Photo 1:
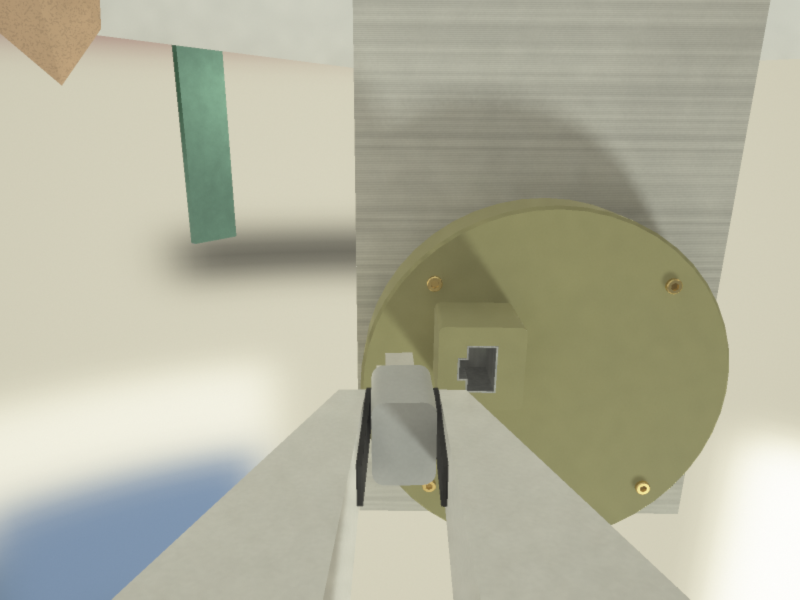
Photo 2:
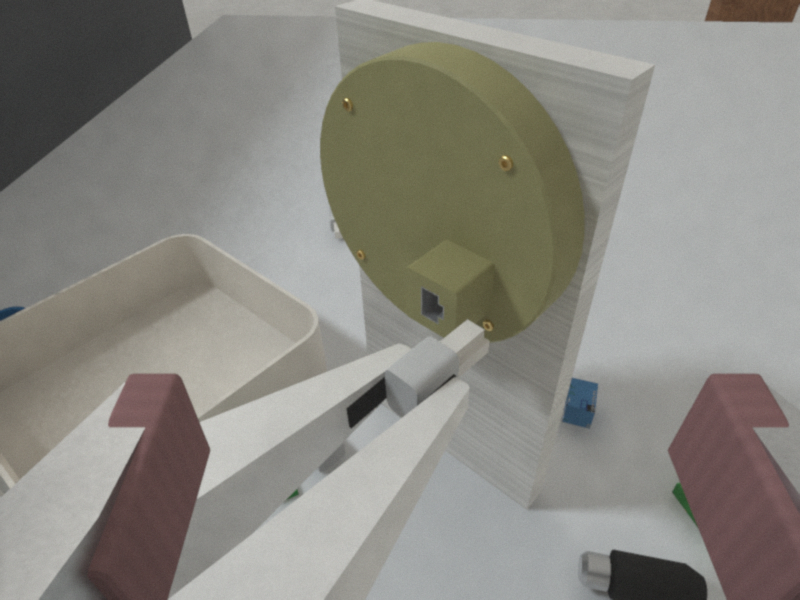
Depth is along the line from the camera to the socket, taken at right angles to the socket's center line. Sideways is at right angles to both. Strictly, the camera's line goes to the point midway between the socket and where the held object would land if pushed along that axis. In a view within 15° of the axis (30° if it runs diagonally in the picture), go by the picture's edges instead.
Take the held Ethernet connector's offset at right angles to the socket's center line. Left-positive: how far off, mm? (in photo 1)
20 mm

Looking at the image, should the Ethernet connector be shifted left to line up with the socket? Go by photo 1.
No

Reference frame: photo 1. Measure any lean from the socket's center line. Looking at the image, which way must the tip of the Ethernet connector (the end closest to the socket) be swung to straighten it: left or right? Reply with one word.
right

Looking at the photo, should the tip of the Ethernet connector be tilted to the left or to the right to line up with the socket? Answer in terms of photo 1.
To the right.

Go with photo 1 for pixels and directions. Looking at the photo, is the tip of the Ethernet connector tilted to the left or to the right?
To the left.
